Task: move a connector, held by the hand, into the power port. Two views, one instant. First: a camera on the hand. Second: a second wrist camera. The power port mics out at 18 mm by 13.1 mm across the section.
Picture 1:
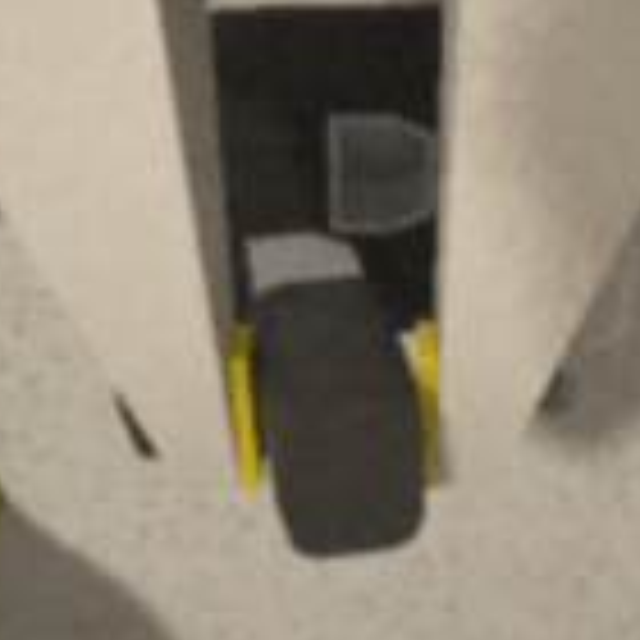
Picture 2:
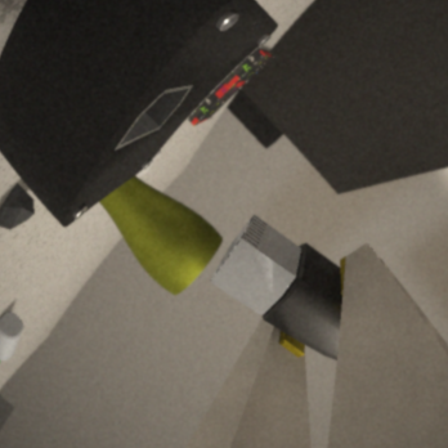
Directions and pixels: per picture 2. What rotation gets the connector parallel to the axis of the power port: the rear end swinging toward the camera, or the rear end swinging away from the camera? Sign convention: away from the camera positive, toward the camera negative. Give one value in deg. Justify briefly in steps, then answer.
If it were straight, the connector would be seen about 102° from end-on
It's seen about 94° from end-on
Its rear end leans 102 - 94 = 8° toward the camera, so its leading end points away from the camera
So: 8

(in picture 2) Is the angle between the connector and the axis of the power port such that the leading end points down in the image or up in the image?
Down

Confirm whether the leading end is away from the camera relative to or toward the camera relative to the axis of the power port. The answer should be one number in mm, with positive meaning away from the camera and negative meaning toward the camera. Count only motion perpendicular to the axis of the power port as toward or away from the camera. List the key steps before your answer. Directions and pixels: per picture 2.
Picture 2: leading end at [234, 243], power port at [158, 113]
Picture 1: leading end at [303, 292], power port at [382, 175]
Let g be the gap along the axis, d the offset away from picture 2's camera, and s the offset downward in picture 2
s ≈ 8.6 mm
In picture 2 it looks 33.0 mm out along the axis: 0.97 g + 0.24 d - 0.02 s = 33.0
In picture 1 it looks 15.4 mm out along the axis: 0.47 g + 0.77 d - 0.43 s = 15.4
Solving: g = 33.1 mm, d = 4.6 mm
So: 4.6
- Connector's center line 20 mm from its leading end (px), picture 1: [326, 378]
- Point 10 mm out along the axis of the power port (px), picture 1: [382, 206]
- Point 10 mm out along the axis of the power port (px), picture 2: [189, 145]
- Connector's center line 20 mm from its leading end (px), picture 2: [300, 289]
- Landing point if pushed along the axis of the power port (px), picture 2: [134, 145]
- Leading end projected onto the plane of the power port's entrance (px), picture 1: [315, 175]

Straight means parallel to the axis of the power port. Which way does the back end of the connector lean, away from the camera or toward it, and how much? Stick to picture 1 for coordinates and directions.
Toward the camera, 4 degrees.
